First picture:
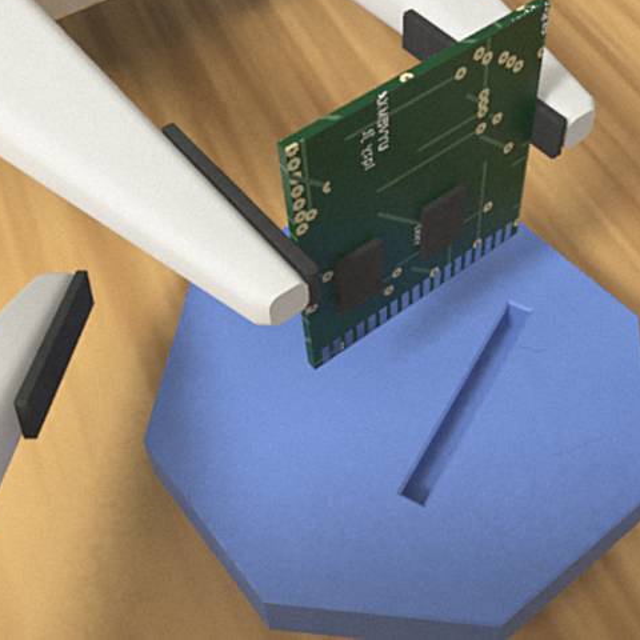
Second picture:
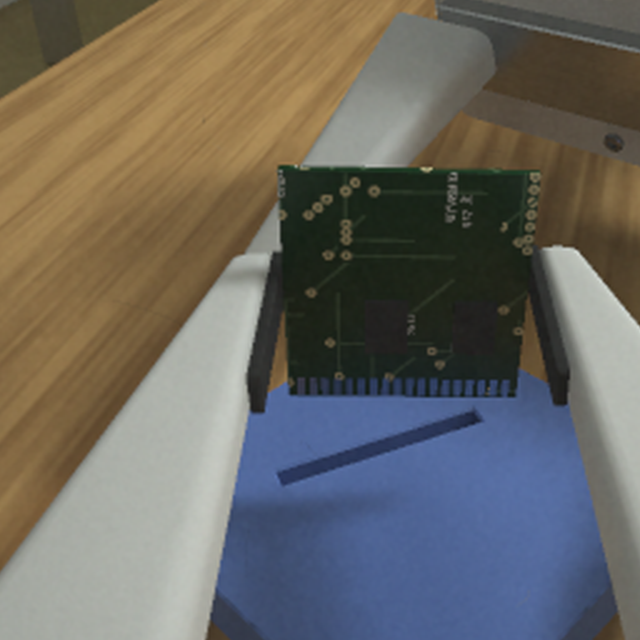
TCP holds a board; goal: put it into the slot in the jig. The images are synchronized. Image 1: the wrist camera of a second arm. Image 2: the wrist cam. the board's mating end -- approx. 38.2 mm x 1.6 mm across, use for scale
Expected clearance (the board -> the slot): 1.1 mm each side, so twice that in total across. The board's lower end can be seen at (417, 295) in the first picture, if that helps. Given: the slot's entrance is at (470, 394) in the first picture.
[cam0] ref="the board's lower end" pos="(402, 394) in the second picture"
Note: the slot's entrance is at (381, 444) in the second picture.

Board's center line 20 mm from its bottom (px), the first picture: (419, 201)
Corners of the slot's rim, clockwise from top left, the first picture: (509, 302), (530, 310), (423, 503), (400, 492)
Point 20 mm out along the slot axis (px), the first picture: (481, 317)
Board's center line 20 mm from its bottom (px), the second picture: (405, 295)
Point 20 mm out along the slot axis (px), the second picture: (377, 360)
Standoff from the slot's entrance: 19.7 mm
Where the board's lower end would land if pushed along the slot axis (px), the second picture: (405, 478)
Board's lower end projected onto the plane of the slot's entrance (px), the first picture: (412, 372)
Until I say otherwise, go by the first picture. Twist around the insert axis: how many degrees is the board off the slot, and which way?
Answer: 23°, clockwise
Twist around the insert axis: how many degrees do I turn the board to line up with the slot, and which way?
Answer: 23°, counterclockwise
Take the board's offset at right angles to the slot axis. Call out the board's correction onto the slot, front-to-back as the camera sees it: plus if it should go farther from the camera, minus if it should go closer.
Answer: -3.0 mm
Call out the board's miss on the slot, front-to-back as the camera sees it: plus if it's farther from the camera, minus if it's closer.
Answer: +3.0 mm
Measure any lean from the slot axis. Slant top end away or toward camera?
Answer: away
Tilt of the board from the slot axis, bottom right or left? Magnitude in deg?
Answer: Right, 1 degree
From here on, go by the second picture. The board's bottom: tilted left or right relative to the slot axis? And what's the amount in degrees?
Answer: Left, 3 degrees
